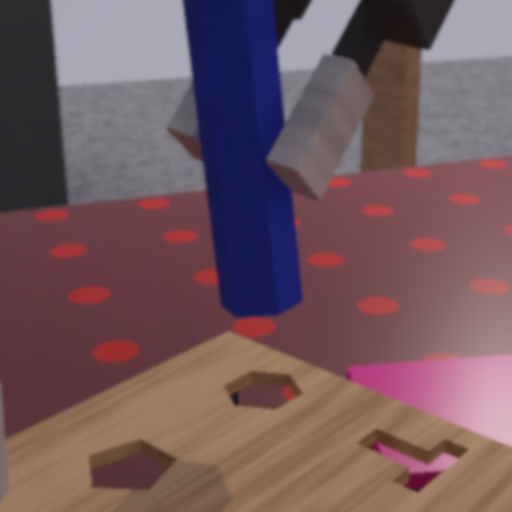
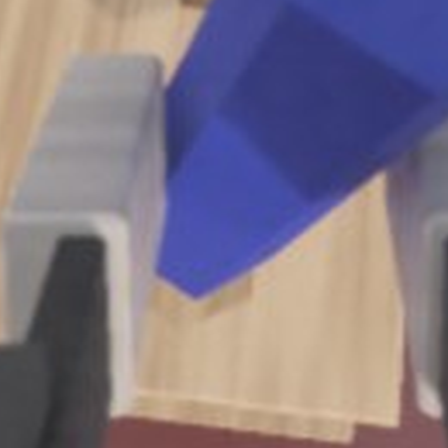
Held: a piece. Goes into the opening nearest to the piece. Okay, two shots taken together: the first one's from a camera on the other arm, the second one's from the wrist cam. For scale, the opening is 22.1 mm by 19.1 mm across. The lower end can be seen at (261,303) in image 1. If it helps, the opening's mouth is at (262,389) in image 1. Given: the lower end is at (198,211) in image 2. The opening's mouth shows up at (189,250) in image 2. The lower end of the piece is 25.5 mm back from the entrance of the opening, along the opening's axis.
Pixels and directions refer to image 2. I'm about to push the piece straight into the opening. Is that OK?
No. Swing the piece's rear end 7° left, pivoting on its lower end. Turn it 6° clockwise, as seen from its rear end. Then guide it straight in.
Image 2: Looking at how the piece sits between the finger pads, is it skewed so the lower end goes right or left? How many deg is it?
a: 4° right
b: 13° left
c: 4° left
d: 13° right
b
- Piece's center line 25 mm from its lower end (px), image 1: (251,211)
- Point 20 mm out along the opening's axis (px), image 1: (262,322)
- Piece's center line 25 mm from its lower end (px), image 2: (238,162)
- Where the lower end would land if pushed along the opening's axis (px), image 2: (189,250)
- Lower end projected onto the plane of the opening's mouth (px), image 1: (262,389)
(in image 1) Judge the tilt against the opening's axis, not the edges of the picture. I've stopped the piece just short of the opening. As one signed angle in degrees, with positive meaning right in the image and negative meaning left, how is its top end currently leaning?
-6°
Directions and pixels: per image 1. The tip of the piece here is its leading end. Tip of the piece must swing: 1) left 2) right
1
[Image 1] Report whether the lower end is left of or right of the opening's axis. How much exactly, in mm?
Left, 0.1 mm
